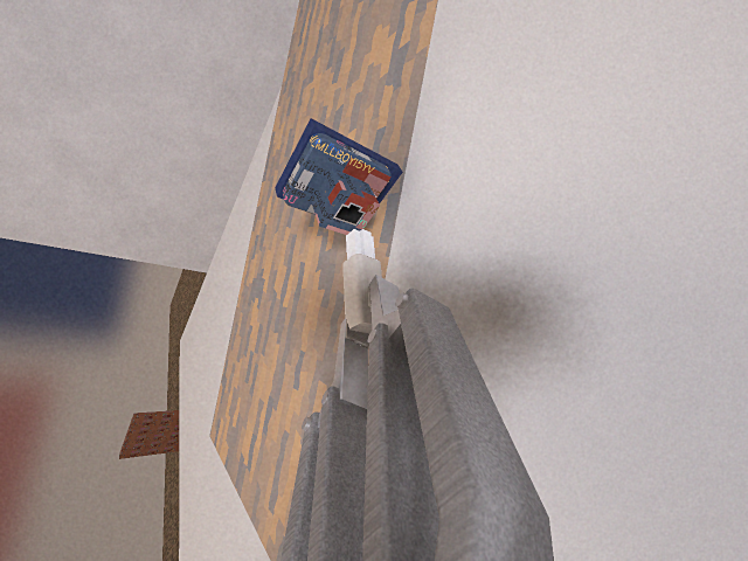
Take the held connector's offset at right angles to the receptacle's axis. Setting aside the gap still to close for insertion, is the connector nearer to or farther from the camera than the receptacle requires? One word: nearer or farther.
farther
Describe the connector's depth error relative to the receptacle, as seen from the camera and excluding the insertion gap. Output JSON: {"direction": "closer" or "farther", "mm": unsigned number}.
{"direction": "farther", "mm": 6.8}
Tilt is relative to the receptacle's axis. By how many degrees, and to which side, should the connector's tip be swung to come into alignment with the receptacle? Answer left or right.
15 degrees, left
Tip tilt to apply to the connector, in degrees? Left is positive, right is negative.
+15°
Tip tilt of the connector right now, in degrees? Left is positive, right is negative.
-15°
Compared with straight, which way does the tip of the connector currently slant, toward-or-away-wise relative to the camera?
Toward the camera
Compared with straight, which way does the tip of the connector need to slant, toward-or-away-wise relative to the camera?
Away from the camera
